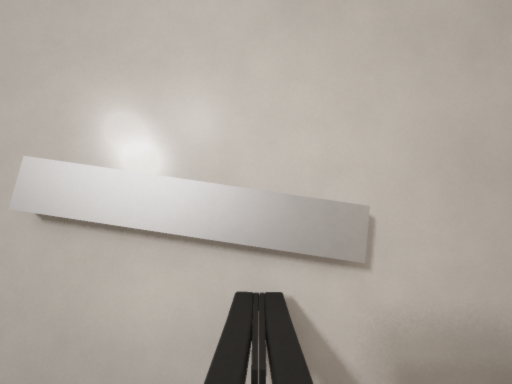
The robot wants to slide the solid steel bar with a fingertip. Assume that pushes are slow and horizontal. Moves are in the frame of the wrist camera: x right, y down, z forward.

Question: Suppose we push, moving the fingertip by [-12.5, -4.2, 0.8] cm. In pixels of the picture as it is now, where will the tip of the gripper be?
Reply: [2, 208]

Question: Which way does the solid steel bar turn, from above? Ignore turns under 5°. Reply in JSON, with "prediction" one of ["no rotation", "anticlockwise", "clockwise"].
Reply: {"prediction": "no rotation"}

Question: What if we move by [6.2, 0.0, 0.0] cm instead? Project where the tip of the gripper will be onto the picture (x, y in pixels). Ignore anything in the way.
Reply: [393, 300]
